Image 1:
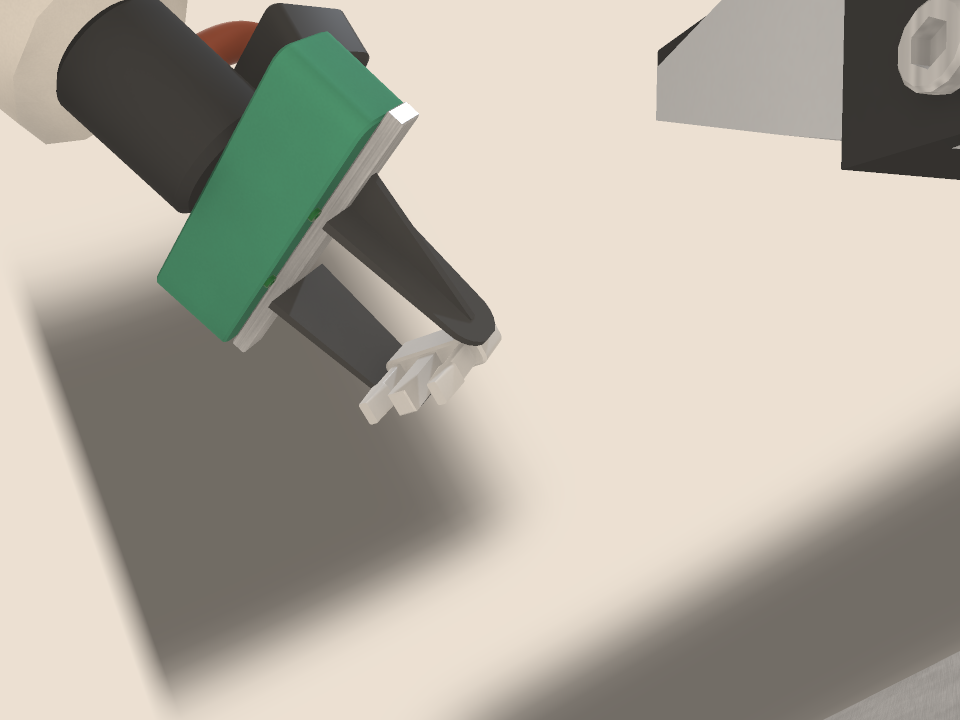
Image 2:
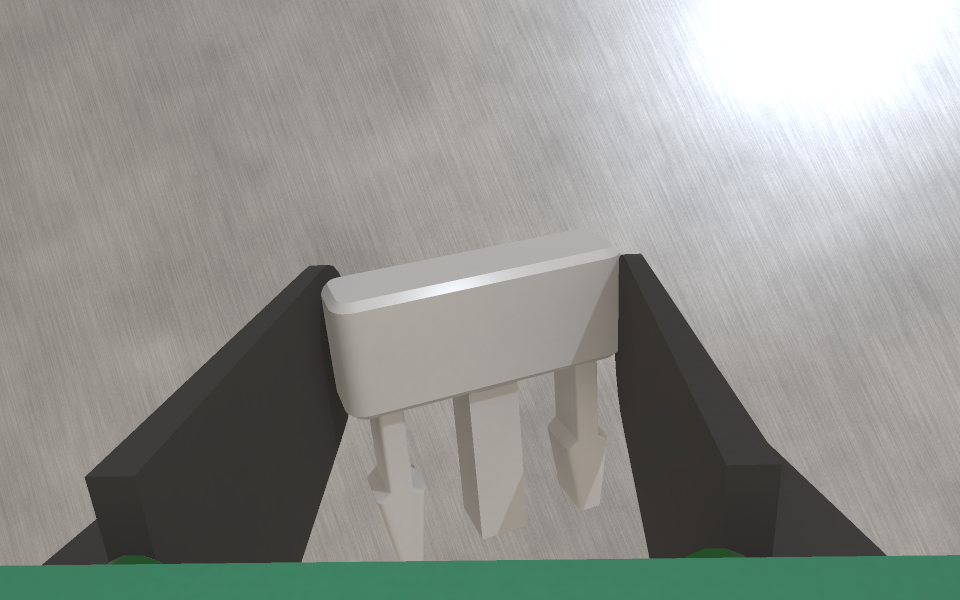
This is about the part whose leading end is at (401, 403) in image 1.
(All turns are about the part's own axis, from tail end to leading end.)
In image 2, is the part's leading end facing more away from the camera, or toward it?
Away
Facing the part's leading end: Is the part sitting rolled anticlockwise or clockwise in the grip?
Clockwise
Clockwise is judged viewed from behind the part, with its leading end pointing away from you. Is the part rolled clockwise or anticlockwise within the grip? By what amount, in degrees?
23 deg anticlockwise
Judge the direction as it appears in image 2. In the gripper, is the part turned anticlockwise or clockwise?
Anticlockwise
